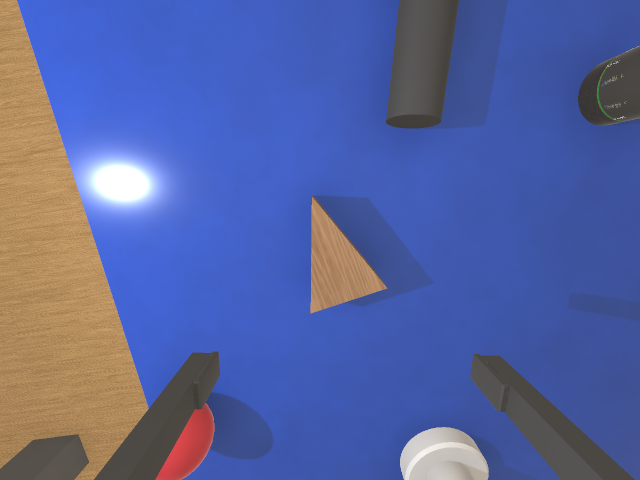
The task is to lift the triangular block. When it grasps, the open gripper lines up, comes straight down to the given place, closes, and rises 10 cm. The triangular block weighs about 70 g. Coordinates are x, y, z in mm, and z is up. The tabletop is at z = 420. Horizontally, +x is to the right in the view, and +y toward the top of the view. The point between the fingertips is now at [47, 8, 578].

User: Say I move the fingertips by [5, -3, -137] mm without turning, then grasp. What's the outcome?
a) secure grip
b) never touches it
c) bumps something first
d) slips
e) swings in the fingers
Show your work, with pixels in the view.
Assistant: Open fingertips: [286, 261] and [385, 262]
Their height above the table: 21 mm
Way in: clear.
The fingers overlap it by 17 mm from their tips.
Width at the pads: 50 mm
Once gripped, the pads press on it about 20° from head-on.
Weight: about 70 g
Center of mass: [335, 261], 4 mm horizontally from the middle of where it's gripped
The pads can hold that.
Answer: a

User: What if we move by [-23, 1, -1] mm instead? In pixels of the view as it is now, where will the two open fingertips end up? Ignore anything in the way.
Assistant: [156, 358] and [404, 361]

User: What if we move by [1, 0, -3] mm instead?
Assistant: [225, 356] and [467, 358]
